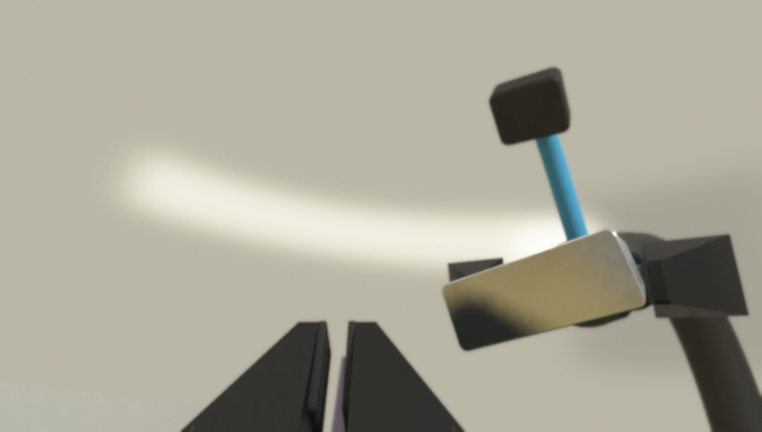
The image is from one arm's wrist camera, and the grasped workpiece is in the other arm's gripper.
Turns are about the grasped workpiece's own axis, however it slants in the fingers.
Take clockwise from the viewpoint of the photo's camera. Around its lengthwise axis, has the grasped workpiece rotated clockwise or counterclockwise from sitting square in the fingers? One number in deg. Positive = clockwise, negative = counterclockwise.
-13
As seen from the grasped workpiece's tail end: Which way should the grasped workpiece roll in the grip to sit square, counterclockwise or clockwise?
Counterclockwise
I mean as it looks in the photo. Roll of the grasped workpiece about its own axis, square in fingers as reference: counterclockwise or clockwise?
Counterclockwise
